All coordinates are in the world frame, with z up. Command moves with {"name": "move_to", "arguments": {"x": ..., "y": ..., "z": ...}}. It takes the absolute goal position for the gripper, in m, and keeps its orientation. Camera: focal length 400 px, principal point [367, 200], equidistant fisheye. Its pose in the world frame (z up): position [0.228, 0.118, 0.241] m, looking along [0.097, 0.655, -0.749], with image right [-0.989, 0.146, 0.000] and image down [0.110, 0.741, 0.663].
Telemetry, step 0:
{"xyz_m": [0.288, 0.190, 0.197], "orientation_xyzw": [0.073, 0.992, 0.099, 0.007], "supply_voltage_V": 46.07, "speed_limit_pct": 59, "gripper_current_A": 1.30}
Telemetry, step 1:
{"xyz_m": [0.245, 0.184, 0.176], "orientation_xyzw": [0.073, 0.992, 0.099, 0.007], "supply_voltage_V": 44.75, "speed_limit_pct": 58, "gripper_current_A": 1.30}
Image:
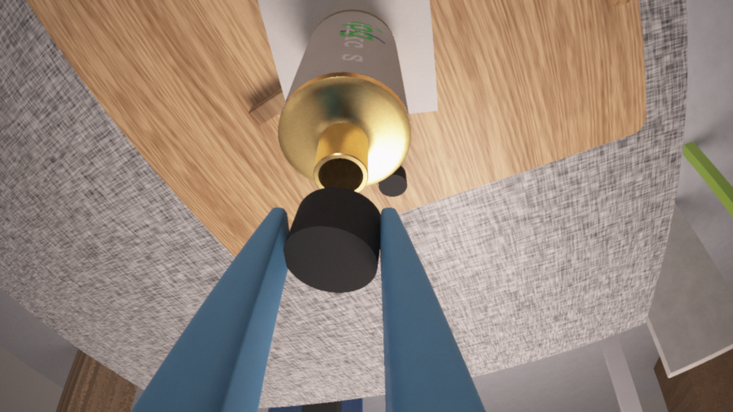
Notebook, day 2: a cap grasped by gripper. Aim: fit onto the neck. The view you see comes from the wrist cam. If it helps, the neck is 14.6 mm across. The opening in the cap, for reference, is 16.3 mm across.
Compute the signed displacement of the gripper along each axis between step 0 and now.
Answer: [-0.043, -0.006, -0.021]
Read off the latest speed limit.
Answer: 58%
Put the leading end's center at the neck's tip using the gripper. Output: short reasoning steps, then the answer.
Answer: Now at [0.245, 0.184, 0.176]
Move by [0.000, -0.004, -0.013]
x: 0.245 + 0.000 = 0.245
y: 0.184 - 0.004 = 0.180
z: 0.176 - 0.013 = 0.163
Answer: {"name": "move_to", "arguments": {"x": 0.245, "y": 0.180, "z": 0.163}}
